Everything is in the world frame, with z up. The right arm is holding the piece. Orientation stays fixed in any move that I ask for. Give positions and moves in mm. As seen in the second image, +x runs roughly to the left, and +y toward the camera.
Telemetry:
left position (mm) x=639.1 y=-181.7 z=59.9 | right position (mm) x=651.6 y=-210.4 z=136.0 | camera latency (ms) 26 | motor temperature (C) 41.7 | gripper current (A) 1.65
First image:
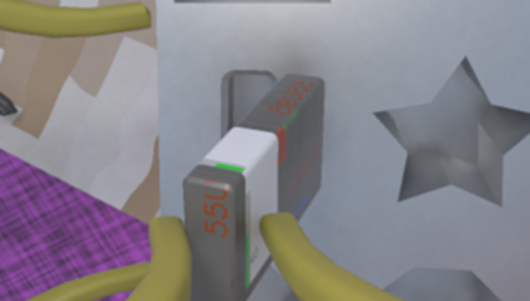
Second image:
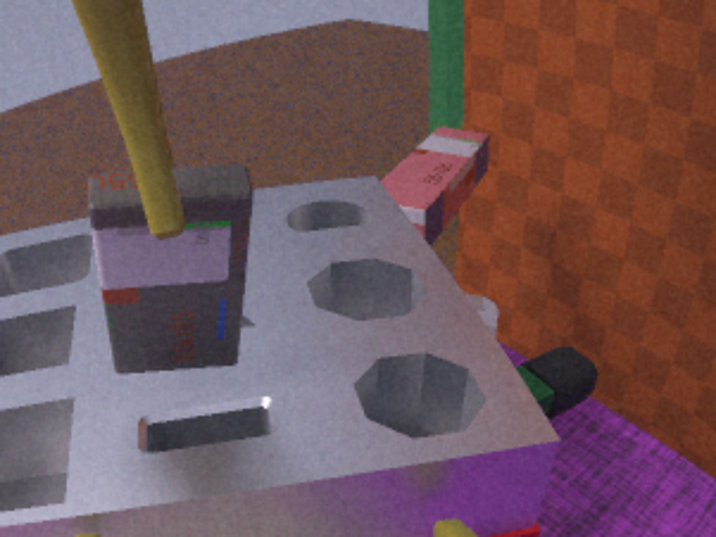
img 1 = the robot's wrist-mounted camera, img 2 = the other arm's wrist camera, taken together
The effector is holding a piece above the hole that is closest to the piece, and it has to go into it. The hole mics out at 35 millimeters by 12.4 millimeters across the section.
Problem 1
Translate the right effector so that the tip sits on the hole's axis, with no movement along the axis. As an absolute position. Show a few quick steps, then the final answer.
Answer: Now at x=651.6 y=-210.4 z=136.0
Move by x=-5.7 y=15.3 z=0.0
x: 651.6 - 5.7 = 645.9
y: -210.4 + 15.3 = -195.1
z: 136.0 + 0.0 = 136.0
Answer: x=645.9 y=-195.1 z=136.0
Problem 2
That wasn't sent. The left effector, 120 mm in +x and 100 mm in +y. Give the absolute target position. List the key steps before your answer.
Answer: Now at x=639.1 y=-181.7 z=59.9
Move by x=120.0 y=100.0 z=0.0
x: 639.1 + 120.0 = 759.1
y: -181.7 + 100.0 = -81.7
z: 59.9 + 0.0 = 59.9
Answer: x=759.1 y=-81.7 z=59.9
